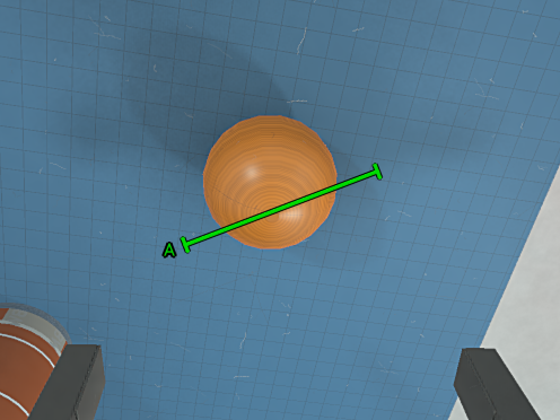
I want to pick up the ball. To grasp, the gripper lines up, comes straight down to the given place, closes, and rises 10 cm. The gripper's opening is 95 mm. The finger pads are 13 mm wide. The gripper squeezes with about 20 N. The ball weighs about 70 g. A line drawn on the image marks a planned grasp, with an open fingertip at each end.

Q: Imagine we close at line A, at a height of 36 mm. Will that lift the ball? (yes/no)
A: yes
